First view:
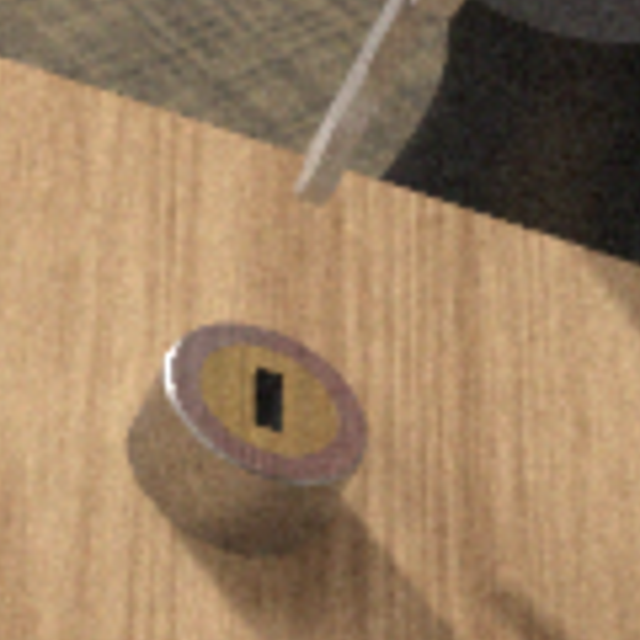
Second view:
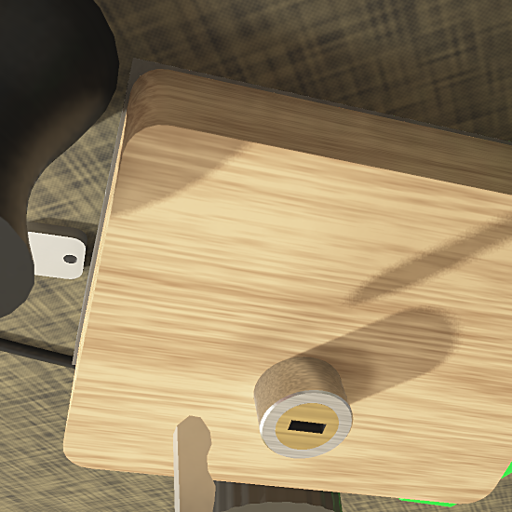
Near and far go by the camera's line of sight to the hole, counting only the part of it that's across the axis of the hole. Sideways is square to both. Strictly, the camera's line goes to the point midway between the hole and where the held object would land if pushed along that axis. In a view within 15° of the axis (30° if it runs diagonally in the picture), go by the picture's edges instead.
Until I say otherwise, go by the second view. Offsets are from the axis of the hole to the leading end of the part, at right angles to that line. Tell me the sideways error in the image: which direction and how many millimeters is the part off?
Left, 22.6 mm
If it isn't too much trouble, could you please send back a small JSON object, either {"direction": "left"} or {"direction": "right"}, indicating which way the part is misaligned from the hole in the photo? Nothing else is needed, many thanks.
{"direction": "left"}
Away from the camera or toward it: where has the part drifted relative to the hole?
Toward it
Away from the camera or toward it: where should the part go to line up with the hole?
Away from it
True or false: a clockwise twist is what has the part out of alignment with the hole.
True
